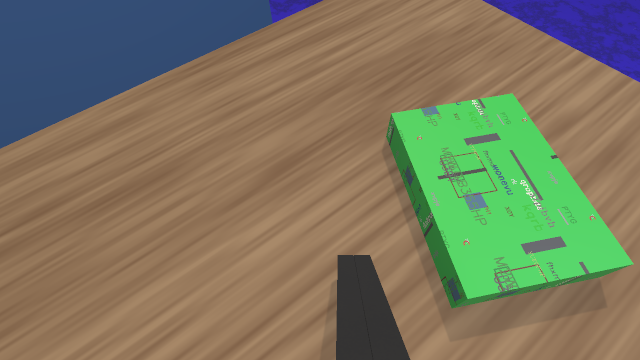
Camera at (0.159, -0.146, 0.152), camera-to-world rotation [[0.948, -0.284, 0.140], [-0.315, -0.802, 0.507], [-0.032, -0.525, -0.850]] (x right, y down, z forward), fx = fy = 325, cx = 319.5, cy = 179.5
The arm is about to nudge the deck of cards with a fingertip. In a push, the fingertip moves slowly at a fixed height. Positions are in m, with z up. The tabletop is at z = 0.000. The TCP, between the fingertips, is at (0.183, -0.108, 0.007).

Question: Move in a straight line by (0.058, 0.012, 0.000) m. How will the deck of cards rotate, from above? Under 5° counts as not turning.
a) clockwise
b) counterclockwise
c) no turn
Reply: c

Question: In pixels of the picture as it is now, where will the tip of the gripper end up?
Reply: (455, 207)

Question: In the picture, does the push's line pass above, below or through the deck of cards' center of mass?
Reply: Through it

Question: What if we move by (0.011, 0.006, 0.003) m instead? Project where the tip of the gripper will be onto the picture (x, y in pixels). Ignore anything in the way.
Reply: (371, 245)

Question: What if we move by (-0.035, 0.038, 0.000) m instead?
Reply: (258, 218)

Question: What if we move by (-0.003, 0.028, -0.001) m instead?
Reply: (326, 216)
